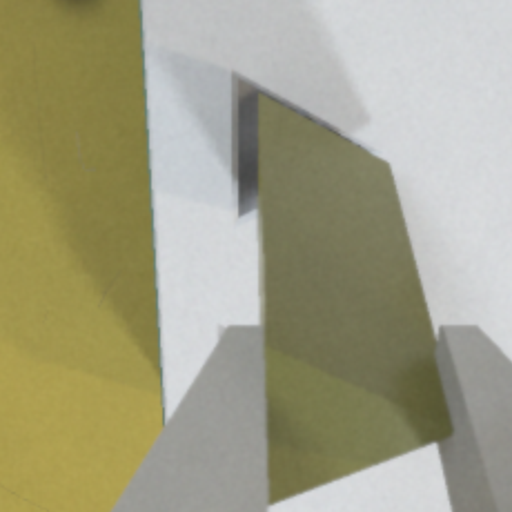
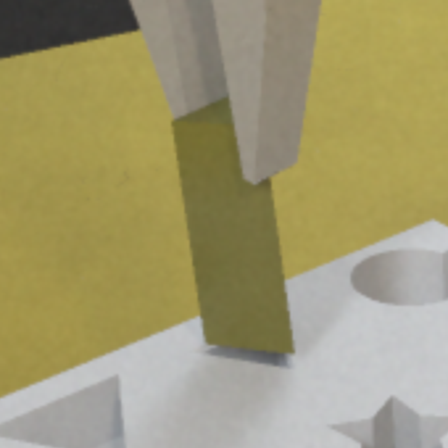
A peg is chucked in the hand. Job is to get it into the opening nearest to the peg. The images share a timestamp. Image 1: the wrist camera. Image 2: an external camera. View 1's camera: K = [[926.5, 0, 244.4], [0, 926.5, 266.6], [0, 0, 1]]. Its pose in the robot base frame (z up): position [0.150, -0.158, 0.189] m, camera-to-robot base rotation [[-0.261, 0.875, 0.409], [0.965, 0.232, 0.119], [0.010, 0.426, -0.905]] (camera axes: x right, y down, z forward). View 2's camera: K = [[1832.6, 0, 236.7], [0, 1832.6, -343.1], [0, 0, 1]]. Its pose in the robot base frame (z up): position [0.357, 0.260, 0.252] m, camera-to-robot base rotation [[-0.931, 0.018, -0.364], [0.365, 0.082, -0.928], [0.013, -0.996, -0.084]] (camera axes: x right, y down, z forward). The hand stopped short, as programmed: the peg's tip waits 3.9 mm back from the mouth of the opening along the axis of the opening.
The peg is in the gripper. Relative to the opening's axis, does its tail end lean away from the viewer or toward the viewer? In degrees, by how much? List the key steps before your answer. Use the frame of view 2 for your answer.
Tip at [260, 333]
50 mm back along its center line: [232, 142]
If it were straight, that would be at [248, 136]
The difference has a component of 3.6 px toward the viewer
At about 1.66 px/mm, that's 3.6 / 1.66 = 2.2 mm
Its tail end leans asin(2.2 / 50) = 3° that way, so its tip points away from the viewer
Answer: Toward, 3°
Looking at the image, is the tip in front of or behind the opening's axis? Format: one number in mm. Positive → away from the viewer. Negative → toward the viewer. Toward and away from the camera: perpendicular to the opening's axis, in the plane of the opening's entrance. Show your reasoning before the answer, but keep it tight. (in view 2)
View 2: tip at [260, 333], opening at [254, 344]
View 1: tip at [301, 163], opening at [282, 153]
Let g be the gap along the axis, d the offset away from view 2's camera, and s the offset to the right in view 2
s ≈ 1.7 mm
In view 2 it looks 2.3 mm out along the axis: 0.88 g + 0.47 d = 2.3
In view 1 it looks 1.9 mm out along the axis: 0.4 g - 0.62 d - 0.68 s = 1.9
Solving: g = 3.9 mm, d = -2.4 mm
Answer: -2.4
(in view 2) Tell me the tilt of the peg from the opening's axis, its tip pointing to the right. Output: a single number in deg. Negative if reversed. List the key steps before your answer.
Tip at [260, 333]
50 mm back along its center line: [232, 142]
If it were straight, that would be at [248, 136]
The difference has a component of 16.3 px to the left
At about 4.2 px/mm, that's 16.3 / 4.2 = 3.9 mm
Its tail end leans asin(3.9 / 50) = 4° that way, so its tip points to the right
Answer: 4
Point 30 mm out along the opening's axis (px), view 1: [292, 243]
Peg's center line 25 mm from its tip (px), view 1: [311, 254]
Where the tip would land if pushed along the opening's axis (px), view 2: [261, 348]
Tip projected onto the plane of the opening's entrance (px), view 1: [300, 153]
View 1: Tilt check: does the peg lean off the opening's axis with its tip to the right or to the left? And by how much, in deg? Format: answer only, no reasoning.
Right, 1°
